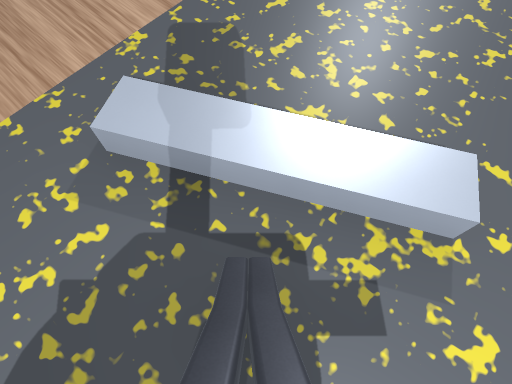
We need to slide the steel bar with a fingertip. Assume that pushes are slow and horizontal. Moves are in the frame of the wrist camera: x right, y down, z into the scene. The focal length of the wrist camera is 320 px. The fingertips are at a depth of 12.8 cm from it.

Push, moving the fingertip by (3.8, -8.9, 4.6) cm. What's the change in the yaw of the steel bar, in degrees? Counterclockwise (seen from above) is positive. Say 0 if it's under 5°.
30

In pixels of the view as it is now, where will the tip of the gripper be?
(320, 86)

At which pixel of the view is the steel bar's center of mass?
(278, 152)

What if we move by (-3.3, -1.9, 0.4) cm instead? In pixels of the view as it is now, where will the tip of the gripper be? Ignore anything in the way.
(168, 221)

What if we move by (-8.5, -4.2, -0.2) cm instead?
(32, 165)

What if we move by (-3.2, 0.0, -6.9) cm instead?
(66, 359)
